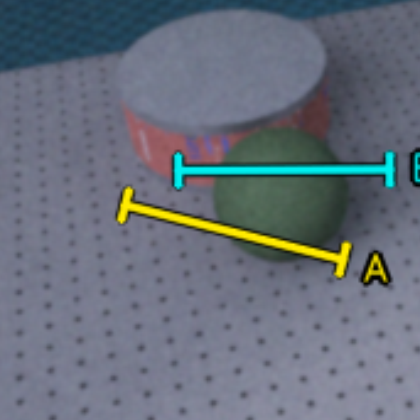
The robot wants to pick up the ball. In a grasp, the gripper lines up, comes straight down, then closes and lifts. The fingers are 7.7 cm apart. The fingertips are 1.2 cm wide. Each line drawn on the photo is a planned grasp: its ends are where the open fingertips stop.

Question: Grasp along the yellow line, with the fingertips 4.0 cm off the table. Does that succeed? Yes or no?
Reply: No
